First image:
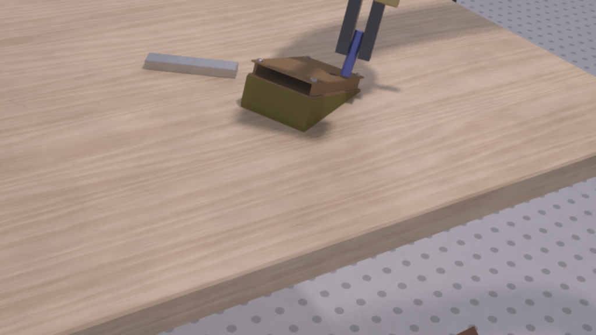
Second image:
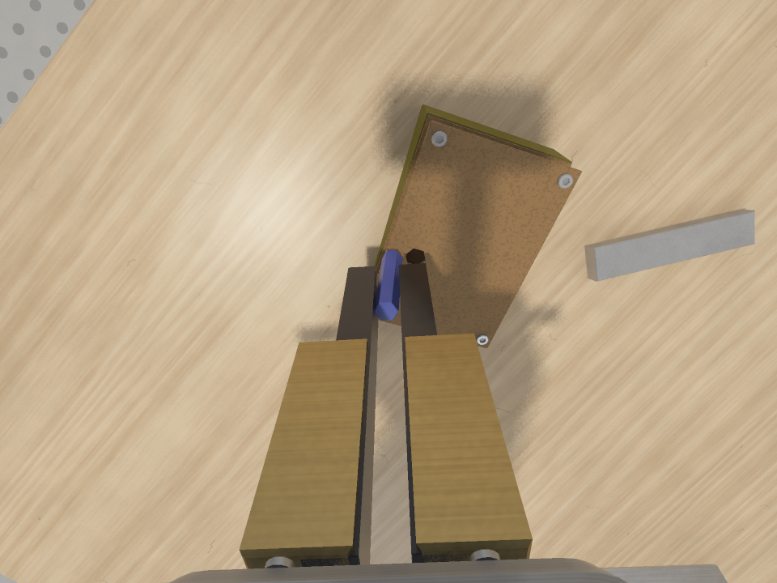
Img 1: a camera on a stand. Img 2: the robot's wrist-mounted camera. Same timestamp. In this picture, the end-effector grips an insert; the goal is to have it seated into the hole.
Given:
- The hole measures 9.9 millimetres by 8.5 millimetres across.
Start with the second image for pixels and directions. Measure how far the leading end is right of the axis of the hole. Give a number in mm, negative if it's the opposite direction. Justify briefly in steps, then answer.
Leading end at [392, 258], hole at [415, 257]
Gap along the axis ≈ 2.1 mm
Pushed straight in, it lands at [392, 256]
Its miss has a component of 23.1 px left
Scale that way ≈ 2.16 px/mm
Offset = 23.1 / 2.16 = 10.7 mm
So: -10.7
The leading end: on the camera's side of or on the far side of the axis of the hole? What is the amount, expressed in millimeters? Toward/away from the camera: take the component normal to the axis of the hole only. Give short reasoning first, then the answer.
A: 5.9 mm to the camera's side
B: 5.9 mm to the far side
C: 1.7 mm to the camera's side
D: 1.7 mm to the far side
The second image: leading end at [392, 258], hole at [415, 257]
The first image: leading end at [344, 75], hole at [333, 74]
Let g be the gap along the axis, d the offset away from the second image's camera, and s the offset to the right in the second image
s ≈ -10.7 mm
In the second image it looks -1.1 mm out along the axis: 0.44 g + 0.9 d + 0.05 s = -1.1
In the first image it looks 1.7 mm out along the axis: 0.98 g + 0.19 d + 0.01 s = 1.7
Solving: g = 2.2 mm, d = -1.7 mm
So: C
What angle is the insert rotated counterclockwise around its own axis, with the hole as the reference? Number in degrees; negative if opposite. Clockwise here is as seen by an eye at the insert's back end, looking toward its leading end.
21
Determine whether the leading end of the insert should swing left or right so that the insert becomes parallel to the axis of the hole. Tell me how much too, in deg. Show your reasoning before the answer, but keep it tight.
Leading end at [392, 258]
30 mm back along its center line: [388, 293]
If it were straight, that would be at [392, 291]
The difference has a component of 5.0 px left
At about 2.5 px/mm, that's 5.0 / 2.5 = 2.0 mm
Its back end leans asin(2.0 / 30) = 4° that way, so its leading end points right
So: Left, 4°
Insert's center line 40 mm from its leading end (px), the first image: [359, 33]
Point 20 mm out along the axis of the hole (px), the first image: [338, 53]
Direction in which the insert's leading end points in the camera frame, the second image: [0.06, -0.54, 0.84]
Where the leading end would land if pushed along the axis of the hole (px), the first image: [344, 77]
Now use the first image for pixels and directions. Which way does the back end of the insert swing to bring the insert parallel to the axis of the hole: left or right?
Left
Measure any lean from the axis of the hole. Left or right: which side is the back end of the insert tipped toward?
Right
